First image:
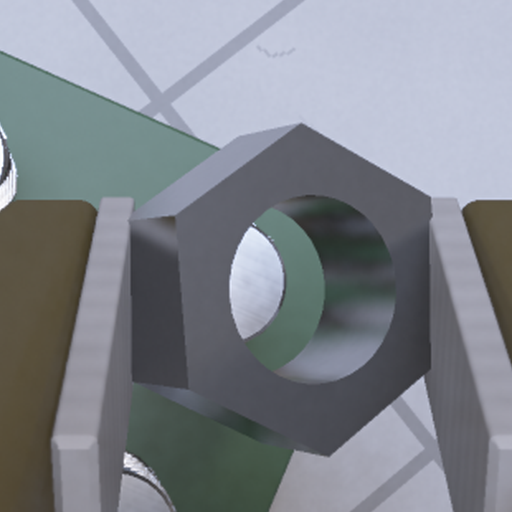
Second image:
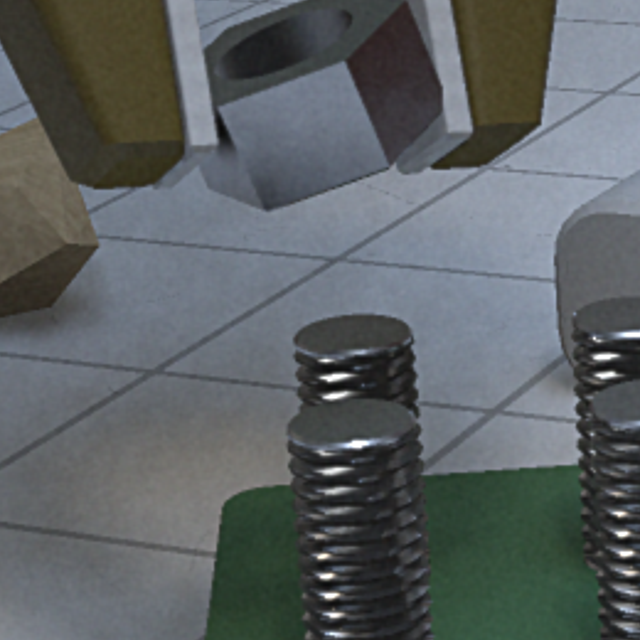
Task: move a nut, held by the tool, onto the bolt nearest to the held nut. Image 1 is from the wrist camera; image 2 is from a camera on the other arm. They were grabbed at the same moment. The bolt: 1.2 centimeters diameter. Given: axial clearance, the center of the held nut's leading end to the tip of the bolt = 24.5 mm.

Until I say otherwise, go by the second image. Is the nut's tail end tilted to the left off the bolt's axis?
yes
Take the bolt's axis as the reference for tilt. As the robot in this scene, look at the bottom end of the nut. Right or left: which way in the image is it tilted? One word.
right
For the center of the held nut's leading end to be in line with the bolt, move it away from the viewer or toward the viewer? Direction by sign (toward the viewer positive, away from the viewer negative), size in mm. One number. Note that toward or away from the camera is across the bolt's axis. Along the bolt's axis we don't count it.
1.4
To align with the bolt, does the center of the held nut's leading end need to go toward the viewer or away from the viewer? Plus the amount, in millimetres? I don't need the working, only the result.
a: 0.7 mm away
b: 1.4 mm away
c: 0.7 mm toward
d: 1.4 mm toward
d
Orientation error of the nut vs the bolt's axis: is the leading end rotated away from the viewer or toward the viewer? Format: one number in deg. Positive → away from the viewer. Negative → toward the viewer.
6
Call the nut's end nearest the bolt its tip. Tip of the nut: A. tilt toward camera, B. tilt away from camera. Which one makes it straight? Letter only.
A
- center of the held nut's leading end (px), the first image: (248, 289)
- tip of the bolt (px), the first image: (222, 280)
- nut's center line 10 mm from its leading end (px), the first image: (313, 289)
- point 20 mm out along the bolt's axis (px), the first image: (250, 273)
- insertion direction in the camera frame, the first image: [-0.11, 0.10, 0.99]
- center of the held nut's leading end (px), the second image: (329, 149)
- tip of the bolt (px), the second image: (350, 420)
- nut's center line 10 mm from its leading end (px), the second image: (284, 45)
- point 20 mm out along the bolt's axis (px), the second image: (332, 204)
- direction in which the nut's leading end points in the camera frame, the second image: [0.32, 0.82, 0.48]
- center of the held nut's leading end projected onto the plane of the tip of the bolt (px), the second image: (352, 414)
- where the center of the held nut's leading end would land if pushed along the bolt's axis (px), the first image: (215, 295)
